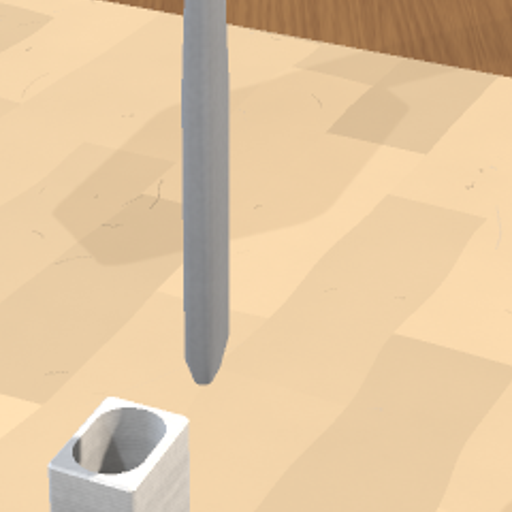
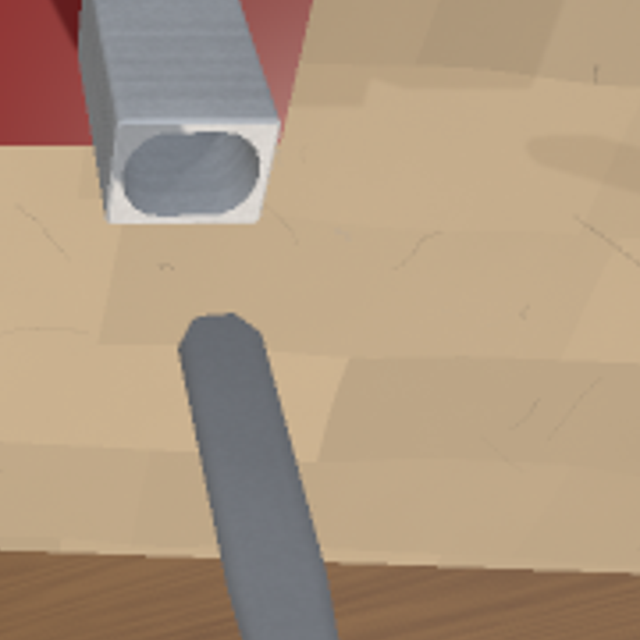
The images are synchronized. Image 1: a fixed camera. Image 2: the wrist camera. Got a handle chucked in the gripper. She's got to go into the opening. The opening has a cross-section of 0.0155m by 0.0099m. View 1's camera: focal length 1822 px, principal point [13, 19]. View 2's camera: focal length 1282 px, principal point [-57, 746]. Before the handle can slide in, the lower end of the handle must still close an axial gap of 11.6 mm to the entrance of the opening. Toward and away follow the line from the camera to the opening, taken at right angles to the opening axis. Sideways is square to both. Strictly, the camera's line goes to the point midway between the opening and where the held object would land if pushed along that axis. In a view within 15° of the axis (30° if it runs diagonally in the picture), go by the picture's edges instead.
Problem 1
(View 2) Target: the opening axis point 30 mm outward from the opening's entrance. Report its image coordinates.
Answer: [231, 340]

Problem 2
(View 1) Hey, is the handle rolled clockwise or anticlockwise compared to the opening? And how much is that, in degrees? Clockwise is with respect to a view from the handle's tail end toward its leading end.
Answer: 6° anticlockwise

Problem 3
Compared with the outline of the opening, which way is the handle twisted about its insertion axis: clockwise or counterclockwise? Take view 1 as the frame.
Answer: It's twisted counterclockwise.

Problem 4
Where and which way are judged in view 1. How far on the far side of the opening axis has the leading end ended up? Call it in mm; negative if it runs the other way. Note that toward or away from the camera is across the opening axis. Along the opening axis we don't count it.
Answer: -2.0

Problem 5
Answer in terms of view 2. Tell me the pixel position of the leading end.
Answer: [215, 323]

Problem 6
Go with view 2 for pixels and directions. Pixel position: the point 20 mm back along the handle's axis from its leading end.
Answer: [242, 439]

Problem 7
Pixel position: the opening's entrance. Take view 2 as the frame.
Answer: [191, 175]

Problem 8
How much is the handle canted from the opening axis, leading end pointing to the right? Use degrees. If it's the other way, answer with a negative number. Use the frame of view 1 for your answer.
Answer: 0

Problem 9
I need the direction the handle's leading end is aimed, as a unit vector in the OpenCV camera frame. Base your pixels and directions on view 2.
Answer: [-0.02, -0.81, 0.59]

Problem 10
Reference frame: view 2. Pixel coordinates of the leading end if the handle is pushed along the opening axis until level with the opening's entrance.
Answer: [201, 264]

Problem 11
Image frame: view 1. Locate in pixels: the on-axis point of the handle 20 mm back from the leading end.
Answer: [206, 235]

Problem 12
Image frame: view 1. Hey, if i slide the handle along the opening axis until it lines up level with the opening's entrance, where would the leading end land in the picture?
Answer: [207, 449]

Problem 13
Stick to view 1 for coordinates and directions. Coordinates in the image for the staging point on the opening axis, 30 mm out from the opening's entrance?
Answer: [114, 239]

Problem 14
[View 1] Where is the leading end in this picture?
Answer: [207, 373]

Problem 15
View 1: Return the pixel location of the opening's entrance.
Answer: [119, 439]
